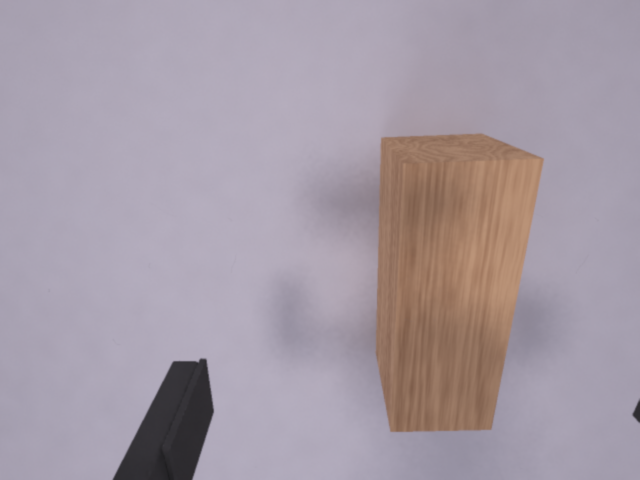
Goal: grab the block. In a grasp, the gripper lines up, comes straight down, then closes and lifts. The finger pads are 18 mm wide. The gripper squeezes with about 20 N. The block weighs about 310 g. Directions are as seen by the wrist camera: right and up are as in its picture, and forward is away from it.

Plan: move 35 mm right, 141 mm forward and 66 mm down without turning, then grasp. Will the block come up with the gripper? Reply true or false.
false
